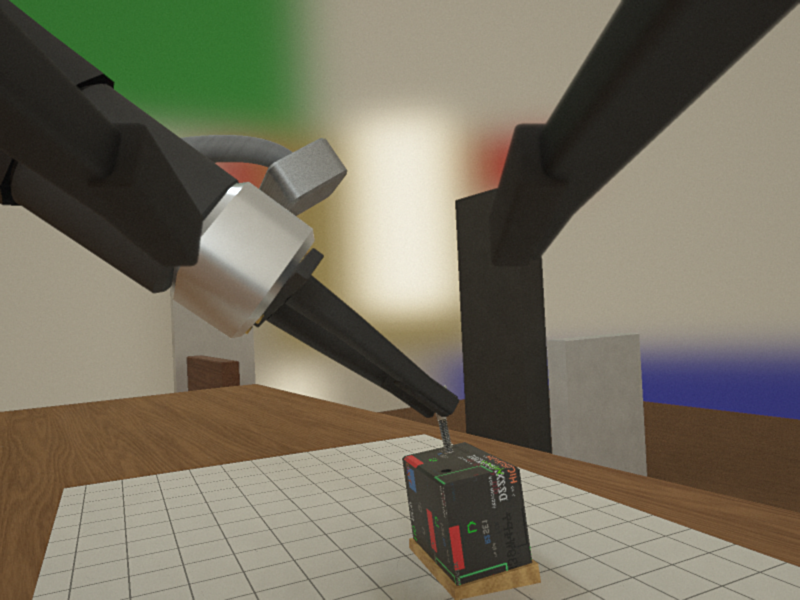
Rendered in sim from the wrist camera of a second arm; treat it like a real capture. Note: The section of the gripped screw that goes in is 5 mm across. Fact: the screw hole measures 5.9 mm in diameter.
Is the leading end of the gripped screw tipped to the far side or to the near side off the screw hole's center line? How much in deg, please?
8° to the near side

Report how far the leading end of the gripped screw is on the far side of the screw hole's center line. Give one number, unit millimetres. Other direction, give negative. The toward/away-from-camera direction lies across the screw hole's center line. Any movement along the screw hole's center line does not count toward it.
-1

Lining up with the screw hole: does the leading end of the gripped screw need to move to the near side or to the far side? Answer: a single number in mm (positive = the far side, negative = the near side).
1

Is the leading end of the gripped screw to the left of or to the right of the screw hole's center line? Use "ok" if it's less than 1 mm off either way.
Right

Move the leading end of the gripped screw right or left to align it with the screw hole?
Left
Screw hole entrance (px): [446, 470]
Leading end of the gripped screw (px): [448, 452]
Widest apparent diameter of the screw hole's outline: 11 px
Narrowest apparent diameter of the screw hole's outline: 3 px
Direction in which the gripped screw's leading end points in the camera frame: [0.20, 0.97, -0.13]
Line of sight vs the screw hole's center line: 73°
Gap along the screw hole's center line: 10 mm
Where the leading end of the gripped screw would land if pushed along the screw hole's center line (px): [451, 470]
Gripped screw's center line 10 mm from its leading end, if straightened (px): [446, 434]
